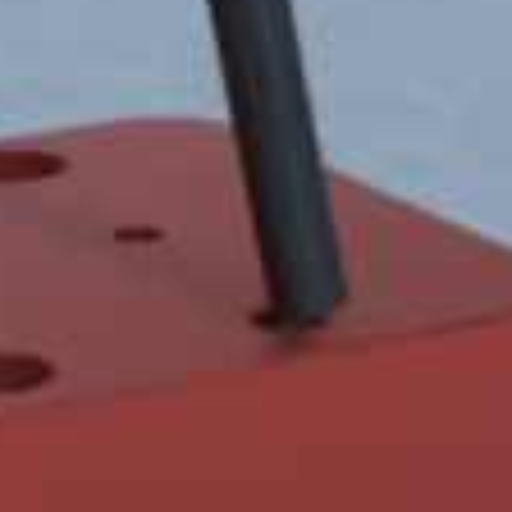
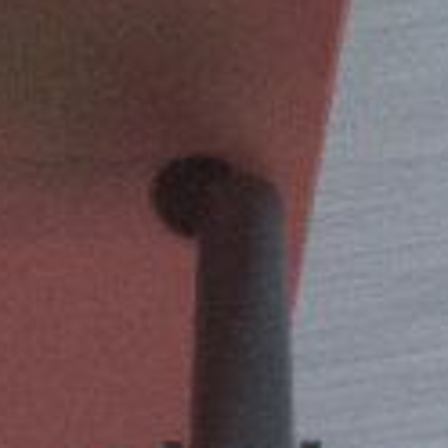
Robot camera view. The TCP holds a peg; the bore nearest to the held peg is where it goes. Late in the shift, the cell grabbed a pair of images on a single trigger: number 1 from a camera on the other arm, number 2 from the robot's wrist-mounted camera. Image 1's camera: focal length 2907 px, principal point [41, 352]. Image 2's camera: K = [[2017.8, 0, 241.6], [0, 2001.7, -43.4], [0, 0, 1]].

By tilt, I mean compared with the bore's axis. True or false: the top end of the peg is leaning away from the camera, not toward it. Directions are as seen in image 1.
False

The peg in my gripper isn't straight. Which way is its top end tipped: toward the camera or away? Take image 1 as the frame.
Toward the camera.

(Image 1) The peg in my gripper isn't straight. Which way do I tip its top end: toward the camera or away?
Away from the camera.

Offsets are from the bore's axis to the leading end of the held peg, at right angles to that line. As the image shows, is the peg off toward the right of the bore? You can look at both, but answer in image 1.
Yes

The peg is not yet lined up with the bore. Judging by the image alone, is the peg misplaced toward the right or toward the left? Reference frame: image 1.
Toward the right

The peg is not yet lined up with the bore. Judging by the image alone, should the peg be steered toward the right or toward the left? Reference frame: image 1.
Toward the left

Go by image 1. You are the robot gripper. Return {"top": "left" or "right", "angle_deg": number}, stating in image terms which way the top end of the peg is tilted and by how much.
{"top": "left", "angle_deg": 11}

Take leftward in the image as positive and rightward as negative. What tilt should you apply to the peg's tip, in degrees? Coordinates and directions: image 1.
11°

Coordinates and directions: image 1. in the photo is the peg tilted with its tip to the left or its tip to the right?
right

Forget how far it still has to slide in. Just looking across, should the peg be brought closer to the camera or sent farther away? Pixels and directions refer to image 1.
farther away
